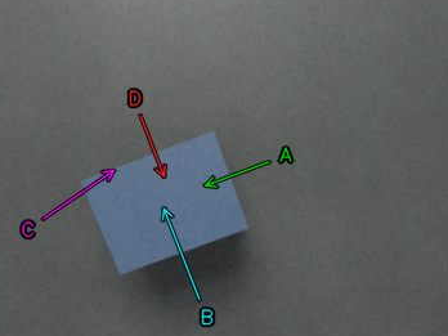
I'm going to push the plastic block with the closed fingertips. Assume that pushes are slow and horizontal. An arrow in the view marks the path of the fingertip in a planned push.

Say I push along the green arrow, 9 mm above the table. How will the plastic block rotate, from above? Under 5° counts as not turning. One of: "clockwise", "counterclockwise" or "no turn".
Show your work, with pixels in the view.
The push goes from (269, 161) to (205, 185).
In the view, it goes mostly left.
The center of mass is at (170, 199).
The push's line passes through the center of mass.
Pushing left, through the center of mass, slides it with almost no turn.
Answer: no turn
